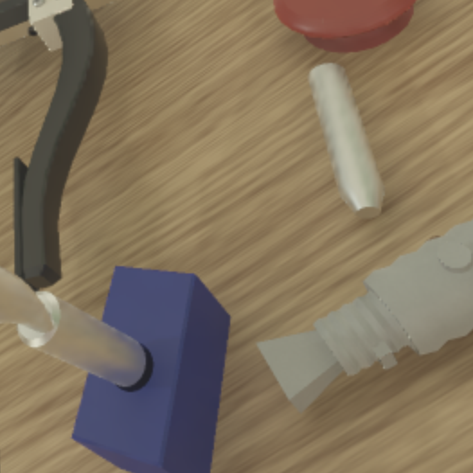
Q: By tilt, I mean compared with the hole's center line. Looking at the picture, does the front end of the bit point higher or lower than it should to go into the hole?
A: higher
